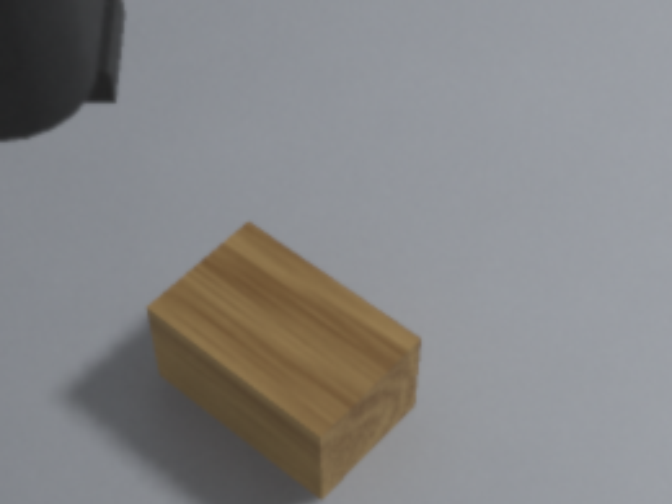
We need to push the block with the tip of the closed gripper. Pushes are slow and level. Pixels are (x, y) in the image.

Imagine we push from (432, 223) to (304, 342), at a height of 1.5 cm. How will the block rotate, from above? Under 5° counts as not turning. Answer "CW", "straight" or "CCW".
straight
